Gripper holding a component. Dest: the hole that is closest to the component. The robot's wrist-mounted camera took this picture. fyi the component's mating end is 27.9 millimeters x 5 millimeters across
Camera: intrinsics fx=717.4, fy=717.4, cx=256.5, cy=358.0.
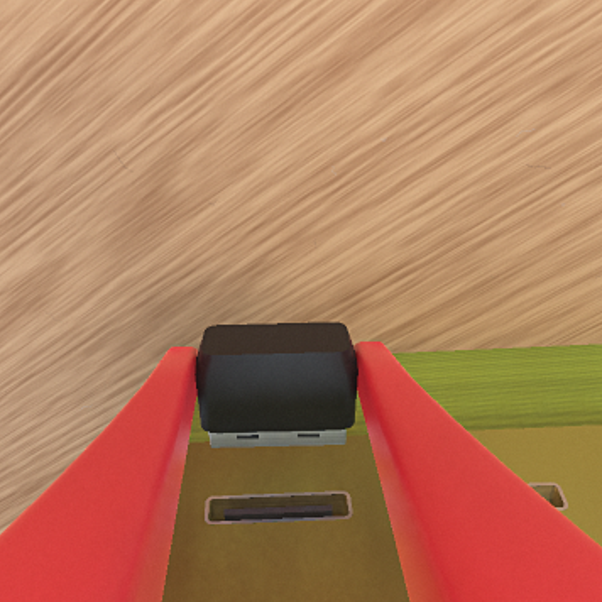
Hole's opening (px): [278, 507]
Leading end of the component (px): [277, 438]
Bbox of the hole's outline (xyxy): [208, 493, 349, 521]
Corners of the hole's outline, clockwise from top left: [209, 499], [346, 493], [349, 516], [208, 521]
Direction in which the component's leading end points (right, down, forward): [0.03, 0.77, 0.63]
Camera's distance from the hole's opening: 15.1 cm
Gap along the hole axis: 9.9 mm
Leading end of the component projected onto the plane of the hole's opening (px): [279, 470]

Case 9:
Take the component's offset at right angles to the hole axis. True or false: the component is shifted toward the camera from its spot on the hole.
False

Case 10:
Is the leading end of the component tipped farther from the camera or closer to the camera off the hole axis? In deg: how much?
1 deg closer

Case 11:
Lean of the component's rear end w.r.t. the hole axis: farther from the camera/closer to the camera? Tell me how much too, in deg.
1 deg farther
